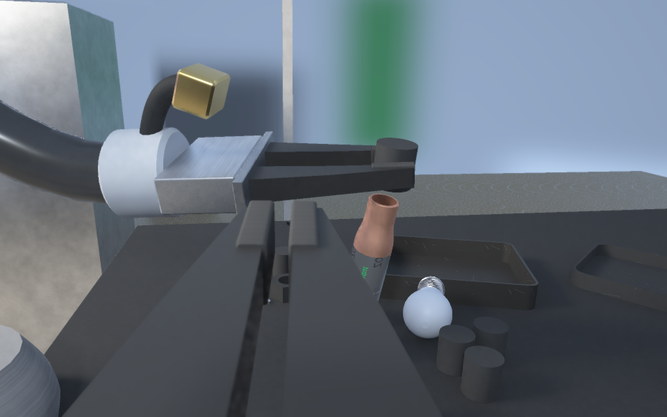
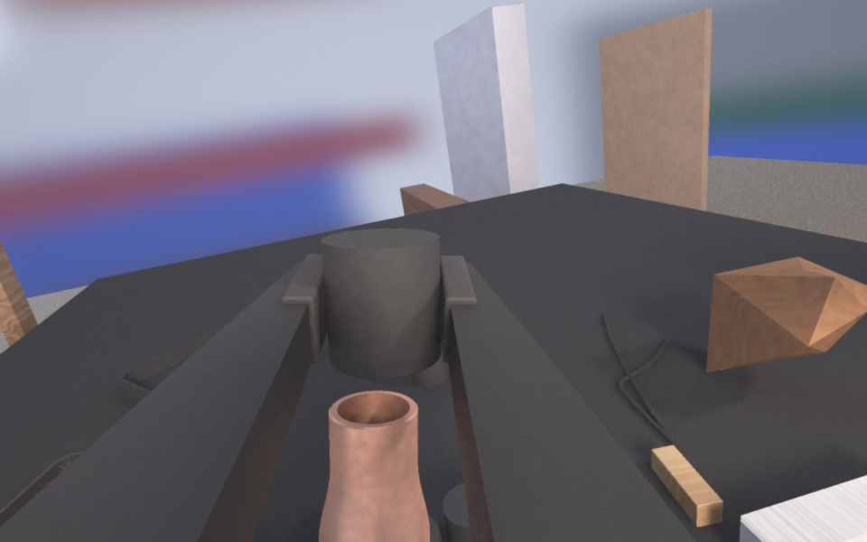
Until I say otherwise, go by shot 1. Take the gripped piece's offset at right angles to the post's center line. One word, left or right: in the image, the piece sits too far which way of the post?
right
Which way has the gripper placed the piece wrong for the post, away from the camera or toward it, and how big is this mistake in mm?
Toward the camera, 2.6 mm.
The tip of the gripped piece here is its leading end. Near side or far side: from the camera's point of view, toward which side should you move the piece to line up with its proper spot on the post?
Far side
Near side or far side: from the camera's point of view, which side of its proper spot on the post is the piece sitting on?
Near side
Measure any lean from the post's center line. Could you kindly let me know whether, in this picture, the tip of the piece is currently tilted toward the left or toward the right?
The tip is tilted toward the right.
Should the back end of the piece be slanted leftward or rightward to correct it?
It should be slanted rightward.
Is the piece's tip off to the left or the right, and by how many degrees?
The right, 5°
